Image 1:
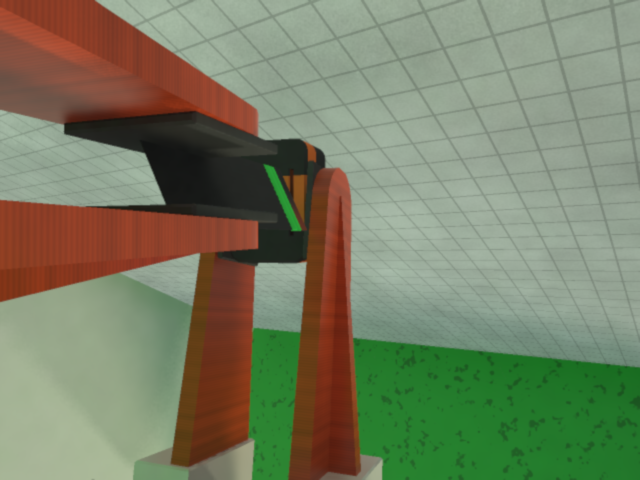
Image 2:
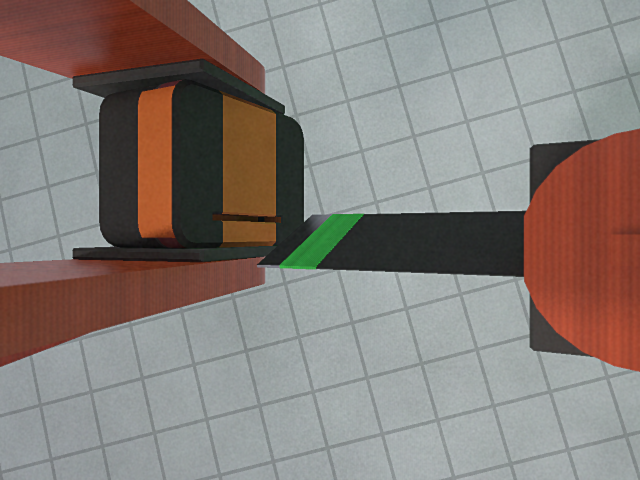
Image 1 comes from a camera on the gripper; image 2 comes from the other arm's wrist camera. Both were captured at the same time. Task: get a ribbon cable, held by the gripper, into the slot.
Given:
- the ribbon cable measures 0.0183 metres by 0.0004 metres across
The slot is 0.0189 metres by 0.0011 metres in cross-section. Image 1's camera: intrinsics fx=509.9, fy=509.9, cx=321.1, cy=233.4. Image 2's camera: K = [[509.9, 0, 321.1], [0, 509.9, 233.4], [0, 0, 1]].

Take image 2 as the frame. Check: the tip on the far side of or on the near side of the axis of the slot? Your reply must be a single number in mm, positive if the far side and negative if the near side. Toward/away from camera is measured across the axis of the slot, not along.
0

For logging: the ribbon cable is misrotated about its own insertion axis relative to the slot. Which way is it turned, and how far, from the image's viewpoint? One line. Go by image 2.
counterclockwise 26 degrees

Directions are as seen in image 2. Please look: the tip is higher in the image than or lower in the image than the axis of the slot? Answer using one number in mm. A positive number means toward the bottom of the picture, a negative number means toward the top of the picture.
+3

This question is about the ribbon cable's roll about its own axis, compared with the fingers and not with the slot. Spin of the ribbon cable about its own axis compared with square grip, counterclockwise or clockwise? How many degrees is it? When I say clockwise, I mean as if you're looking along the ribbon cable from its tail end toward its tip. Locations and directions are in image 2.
Counterclockwise, 26 degrees

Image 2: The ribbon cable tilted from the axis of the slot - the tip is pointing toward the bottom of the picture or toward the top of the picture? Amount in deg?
0 degrees

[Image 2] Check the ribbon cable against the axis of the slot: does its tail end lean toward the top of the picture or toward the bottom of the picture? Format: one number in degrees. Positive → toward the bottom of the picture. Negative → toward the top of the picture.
0
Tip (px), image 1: [292, 199]
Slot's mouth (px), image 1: [291, 202]
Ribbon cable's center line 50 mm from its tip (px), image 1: [182, 179]
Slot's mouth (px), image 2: [251, 218]
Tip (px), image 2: [287, 238]
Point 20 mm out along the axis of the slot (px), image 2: [359, 216]
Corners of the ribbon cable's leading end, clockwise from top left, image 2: [257, 263], [311, 215], [311, 217], [258, 266]
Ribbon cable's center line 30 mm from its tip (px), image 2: [476, 239]
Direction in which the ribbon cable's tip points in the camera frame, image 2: [-0.88, 0.00, 0.48]
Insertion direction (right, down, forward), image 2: [-0.88, 0.00, 0.48]
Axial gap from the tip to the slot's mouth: 7 mm
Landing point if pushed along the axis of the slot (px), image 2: [251, 238]
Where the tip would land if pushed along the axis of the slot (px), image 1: [302, 201]

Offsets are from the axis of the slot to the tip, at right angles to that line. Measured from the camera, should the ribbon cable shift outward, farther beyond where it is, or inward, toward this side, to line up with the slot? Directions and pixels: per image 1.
Outward

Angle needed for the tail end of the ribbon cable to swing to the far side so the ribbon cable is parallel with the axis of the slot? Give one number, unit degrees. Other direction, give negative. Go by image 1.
0
